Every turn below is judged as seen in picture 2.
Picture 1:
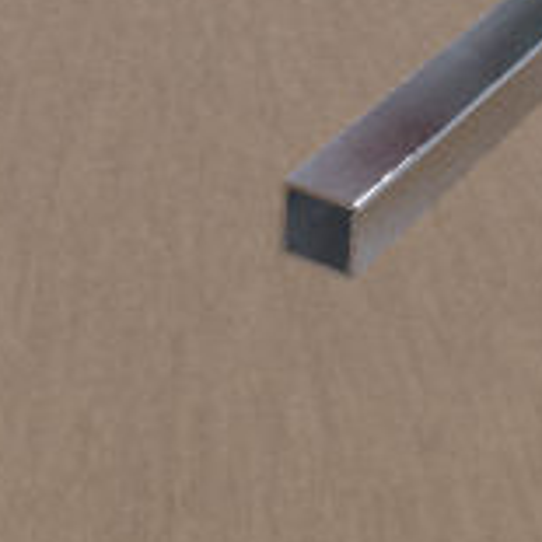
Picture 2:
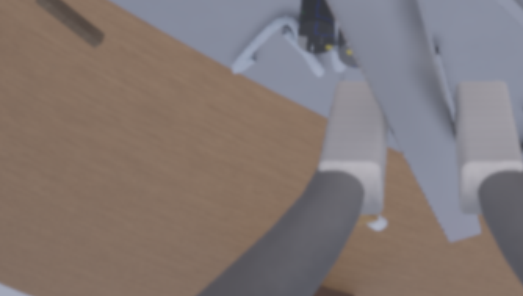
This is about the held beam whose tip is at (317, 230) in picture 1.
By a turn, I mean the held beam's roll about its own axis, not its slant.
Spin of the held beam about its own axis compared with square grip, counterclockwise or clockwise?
counterclockwise
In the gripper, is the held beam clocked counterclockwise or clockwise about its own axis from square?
counterclockwise
